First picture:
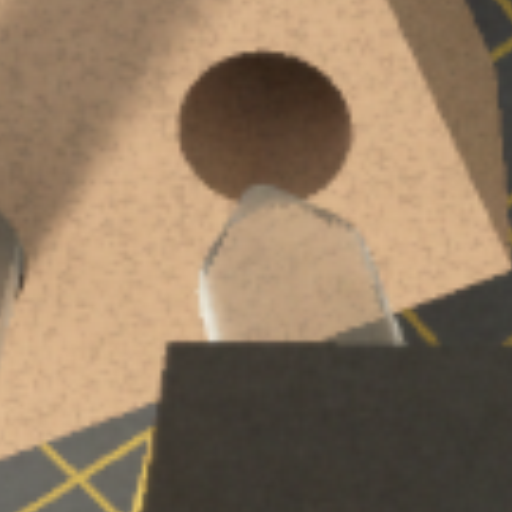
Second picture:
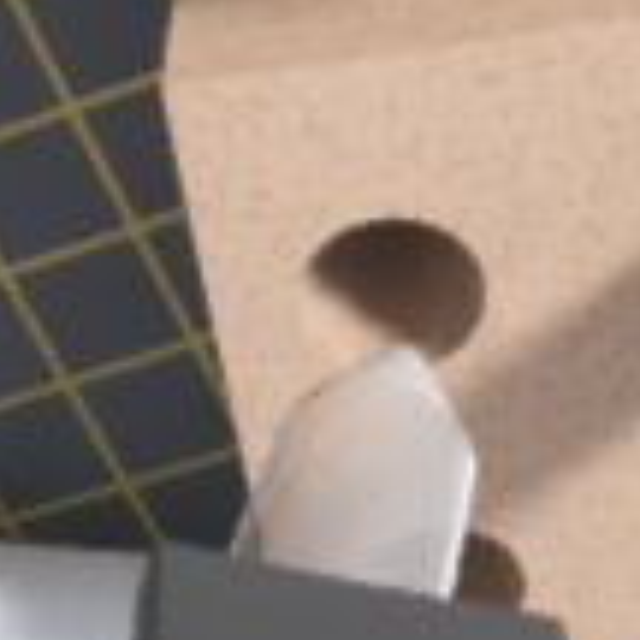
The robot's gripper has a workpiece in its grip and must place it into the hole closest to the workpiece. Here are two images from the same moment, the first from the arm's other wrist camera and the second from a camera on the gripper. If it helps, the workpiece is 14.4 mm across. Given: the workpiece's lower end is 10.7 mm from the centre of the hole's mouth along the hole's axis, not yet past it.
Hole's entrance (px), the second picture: x=392, y=297
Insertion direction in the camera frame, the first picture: [0.01, -0.64, 0.77]
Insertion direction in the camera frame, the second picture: [0.00, -0.35, 0.94]
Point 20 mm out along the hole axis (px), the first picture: x=255, y=251
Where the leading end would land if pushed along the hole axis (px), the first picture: x=266, y=140
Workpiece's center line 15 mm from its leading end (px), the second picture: x=368, y=478

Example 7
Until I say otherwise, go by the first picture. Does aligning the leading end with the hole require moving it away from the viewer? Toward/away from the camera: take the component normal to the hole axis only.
No
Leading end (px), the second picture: x=399, y=364

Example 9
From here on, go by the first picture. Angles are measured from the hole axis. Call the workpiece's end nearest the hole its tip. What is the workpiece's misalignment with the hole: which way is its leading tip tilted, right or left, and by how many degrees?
Left, 11 degrees

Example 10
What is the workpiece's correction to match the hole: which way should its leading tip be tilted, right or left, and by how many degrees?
Right, 11 degrees
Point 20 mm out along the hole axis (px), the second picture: x=402, y=448
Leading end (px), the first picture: x=261, y=203
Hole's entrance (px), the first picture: x=265, y=131
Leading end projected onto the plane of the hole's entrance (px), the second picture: x=394, y=288

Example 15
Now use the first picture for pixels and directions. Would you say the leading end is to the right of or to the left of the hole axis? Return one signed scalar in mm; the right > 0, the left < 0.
0.2

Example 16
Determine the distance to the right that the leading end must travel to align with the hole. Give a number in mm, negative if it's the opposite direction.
-0.2
